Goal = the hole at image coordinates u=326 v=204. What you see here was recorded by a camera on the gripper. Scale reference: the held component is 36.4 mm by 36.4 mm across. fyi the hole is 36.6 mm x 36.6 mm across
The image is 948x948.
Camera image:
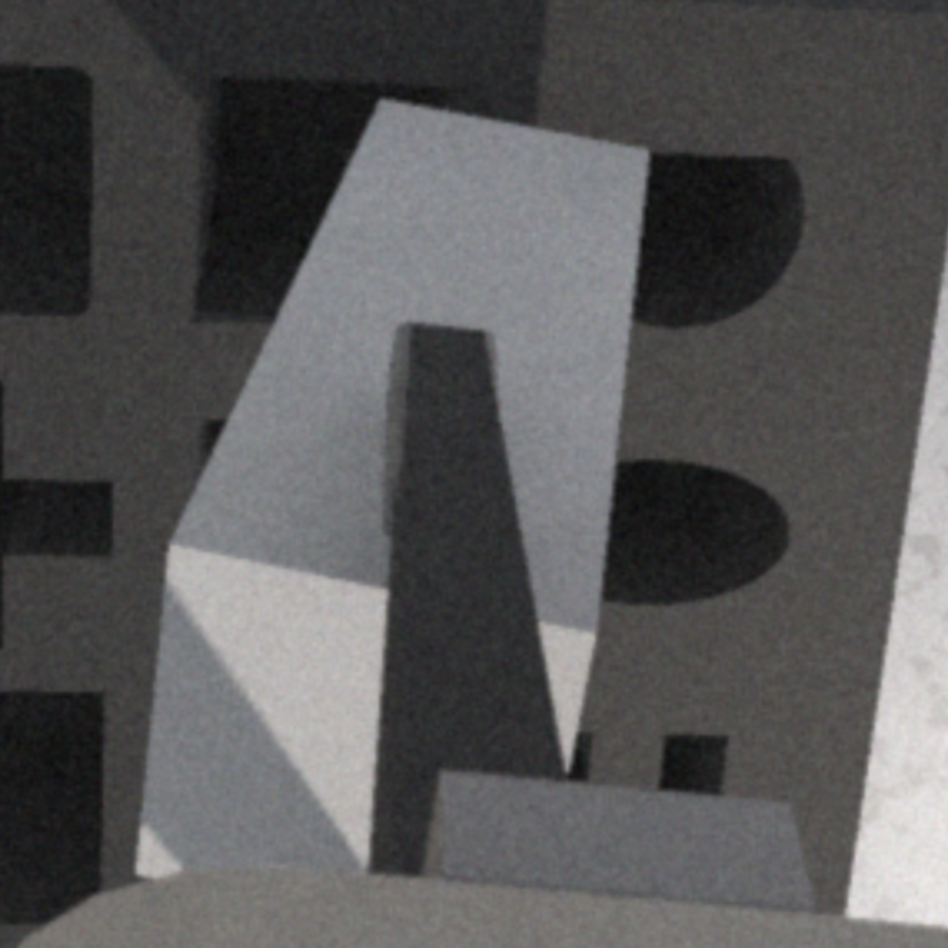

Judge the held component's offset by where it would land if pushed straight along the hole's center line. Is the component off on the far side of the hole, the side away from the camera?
Yes

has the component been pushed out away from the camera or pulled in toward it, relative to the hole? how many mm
pushed out away from the camera, 2.5 mm

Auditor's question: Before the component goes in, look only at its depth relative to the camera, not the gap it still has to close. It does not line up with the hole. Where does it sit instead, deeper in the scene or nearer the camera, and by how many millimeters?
Deeper in the scene, 2.5 mm

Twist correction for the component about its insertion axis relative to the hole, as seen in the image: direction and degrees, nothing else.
counterclockwise 4°

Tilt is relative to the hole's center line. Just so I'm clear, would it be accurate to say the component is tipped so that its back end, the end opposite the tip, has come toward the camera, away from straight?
No

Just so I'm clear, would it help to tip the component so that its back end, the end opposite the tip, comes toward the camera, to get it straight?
Yes

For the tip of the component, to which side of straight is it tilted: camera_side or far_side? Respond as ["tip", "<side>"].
["tip", "camera_side"]

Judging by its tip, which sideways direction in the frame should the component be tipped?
Left

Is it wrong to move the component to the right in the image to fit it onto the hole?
Yes

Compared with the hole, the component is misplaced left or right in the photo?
Right
